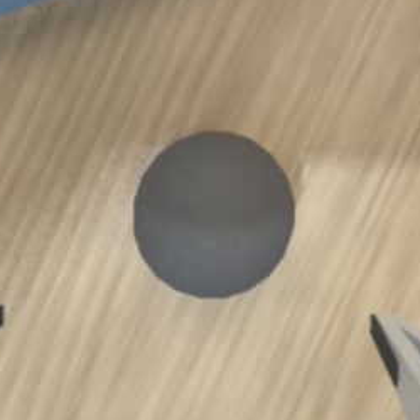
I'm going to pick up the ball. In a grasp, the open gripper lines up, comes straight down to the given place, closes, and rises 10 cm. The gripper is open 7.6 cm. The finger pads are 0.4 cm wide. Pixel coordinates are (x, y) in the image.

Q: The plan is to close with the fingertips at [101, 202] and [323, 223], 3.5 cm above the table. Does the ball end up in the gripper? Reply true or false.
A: true
